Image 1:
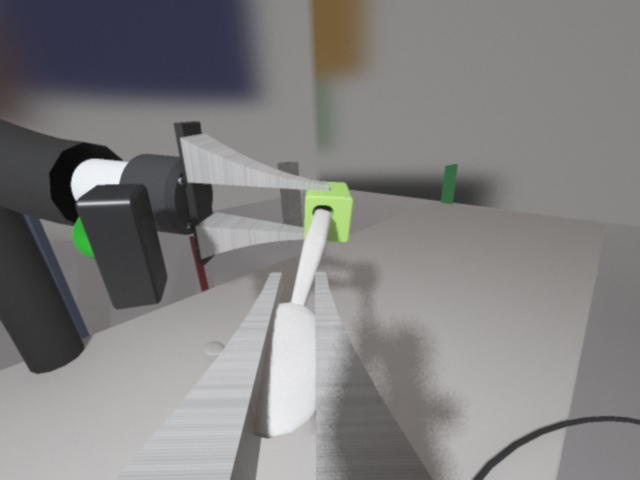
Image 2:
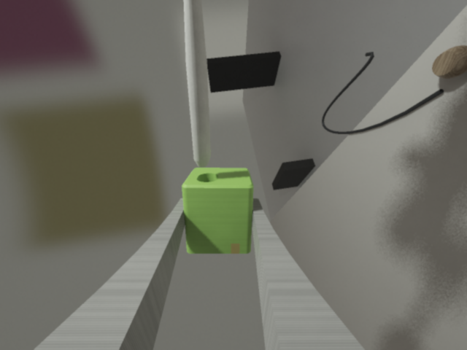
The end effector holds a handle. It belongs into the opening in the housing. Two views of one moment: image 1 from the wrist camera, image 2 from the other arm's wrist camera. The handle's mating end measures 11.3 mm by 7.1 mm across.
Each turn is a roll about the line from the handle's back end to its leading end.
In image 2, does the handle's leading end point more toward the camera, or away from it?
Away
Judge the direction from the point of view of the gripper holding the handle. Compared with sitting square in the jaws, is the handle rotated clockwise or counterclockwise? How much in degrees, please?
Clockwise, 12°
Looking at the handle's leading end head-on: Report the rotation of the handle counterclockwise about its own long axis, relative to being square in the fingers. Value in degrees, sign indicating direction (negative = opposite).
12
